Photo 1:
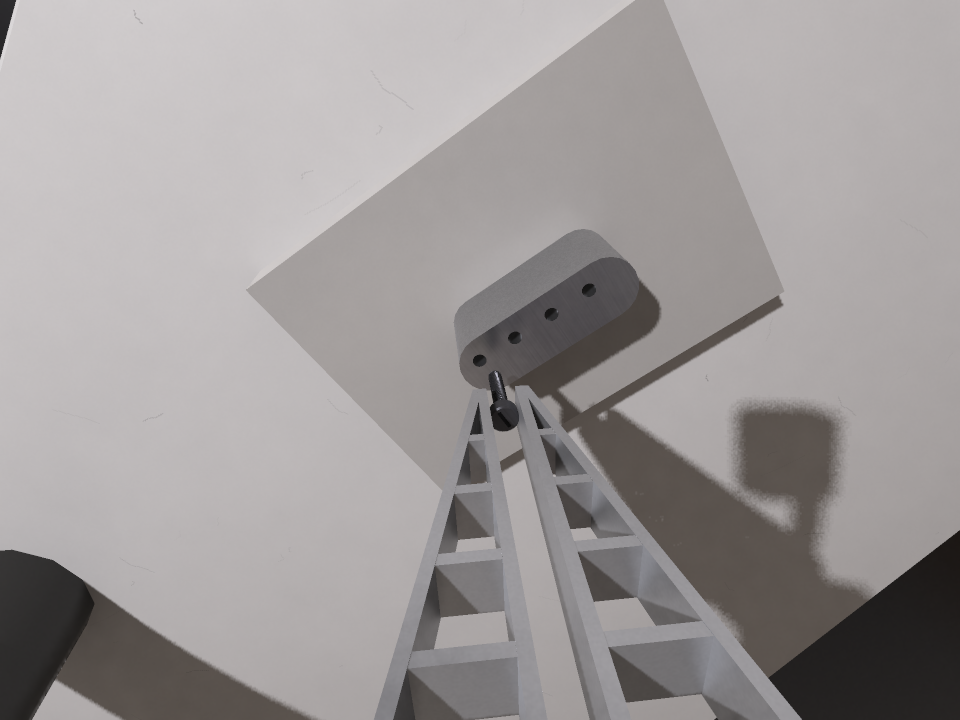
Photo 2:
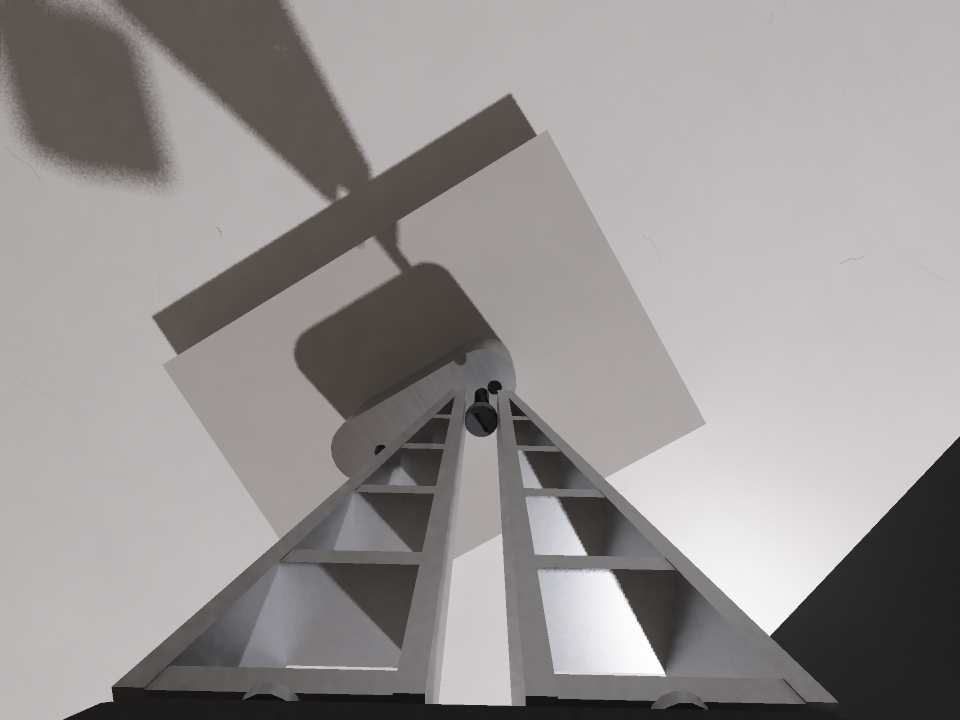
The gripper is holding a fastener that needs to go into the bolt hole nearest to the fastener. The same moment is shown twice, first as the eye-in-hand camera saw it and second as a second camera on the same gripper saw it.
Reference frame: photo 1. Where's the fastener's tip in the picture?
[494, 376]
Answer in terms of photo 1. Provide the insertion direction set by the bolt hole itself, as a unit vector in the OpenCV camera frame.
[-0.10, -0.47, 0.88]
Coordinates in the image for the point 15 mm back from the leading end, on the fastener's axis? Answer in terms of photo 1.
[499, 396]
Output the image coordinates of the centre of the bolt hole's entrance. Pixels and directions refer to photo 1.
[479, 360]
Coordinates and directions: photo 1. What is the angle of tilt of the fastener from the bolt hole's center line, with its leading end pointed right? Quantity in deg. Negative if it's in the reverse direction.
1
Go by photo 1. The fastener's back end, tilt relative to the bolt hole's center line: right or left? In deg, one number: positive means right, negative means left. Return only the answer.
-1
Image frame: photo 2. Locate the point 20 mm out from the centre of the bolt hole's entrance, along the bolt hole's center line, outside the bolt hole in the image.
[494, 400]
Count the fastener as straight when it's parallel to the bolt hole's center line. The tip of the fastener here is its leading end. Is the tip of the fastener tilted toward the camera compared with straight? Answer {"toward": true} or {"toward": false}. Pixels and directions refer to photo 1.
{"toward": false}
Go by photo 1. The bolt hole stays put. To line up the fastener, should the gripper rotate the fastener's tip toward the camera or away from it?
Rotate the tip 3° toward the camera.
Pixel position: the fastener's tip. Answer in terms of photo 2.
[481, 394]
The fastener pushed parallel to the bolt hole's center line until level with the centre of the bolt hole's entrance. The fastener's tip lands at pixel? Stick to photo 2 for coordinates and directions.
[482, 386]
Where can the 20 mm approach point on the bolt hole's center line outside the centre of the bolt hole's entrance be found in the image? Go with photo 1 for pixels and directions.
[485, 387]
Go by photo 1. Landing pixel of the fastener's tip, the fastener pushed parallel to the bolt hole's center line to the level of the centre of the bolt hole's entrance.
[490, 359]
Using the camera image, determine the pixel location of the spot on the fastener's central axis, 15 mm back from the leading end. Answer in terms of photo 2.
[481, 407]
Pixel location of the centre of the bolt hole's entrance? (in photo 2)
[494, 387]
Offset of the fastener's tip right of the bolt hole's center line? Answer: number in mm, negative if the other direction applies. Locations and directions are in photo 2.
-4.3
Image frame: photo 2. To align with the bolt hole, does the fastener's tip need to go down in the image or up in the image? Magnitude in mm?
0.2 mm down
